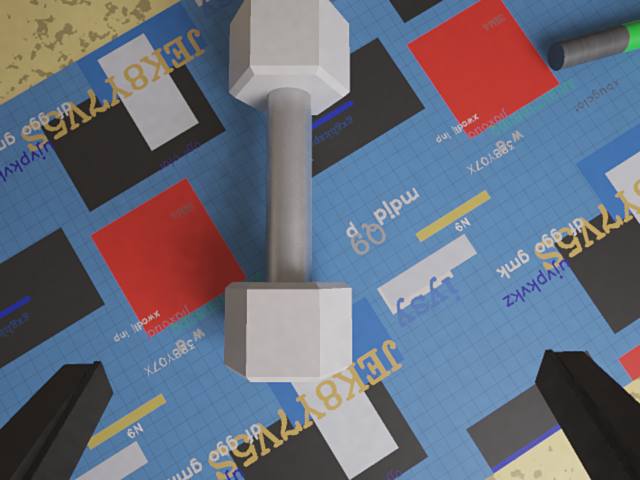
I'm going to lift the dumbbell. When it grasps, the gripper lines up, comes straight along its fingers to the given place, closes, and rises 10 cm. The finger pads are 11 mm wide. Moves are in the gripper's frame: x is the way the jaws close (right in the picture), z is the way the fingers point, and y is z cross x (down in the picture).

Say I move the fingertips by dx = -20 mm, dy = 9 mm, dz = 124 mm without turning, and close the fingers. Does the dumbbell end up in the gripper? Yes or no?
No

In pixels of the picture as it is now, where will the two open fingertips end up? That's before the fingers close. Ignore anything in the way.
[177, 198] and [381, 193]

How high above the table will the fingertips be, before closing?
39 mm
